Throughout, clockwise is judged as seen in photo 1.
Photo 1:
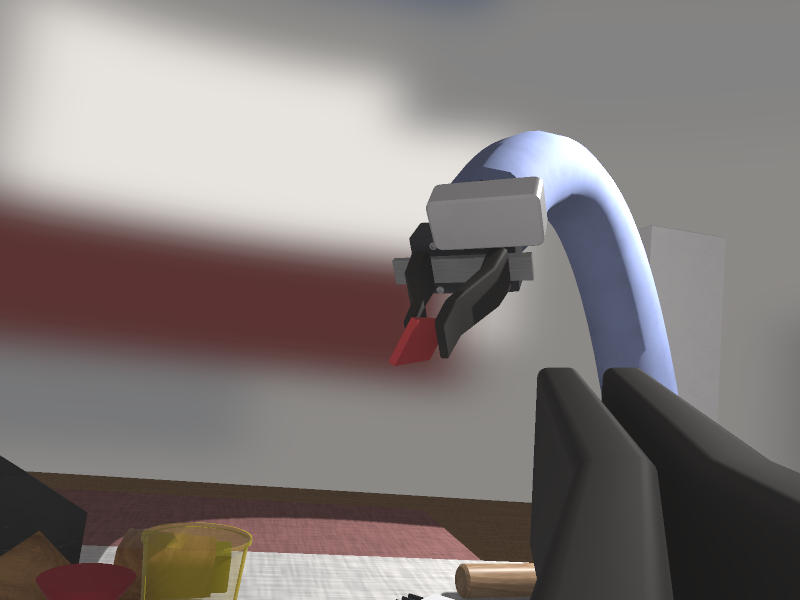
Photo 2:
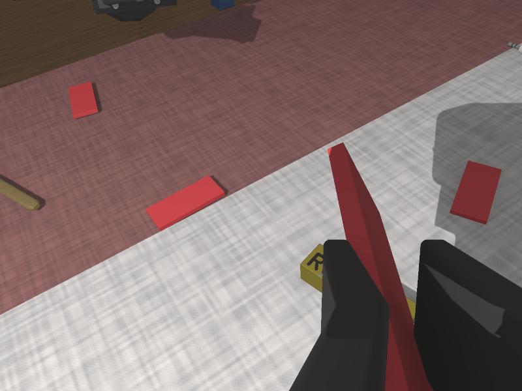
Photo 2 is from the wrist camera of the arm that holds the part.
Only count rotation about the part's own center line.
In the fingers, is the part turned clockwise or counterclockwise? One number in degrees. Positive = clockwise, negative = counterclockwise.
29

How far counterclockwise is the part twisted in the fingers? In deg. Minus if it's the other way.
-29

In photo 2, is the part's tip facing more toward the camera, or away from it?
away
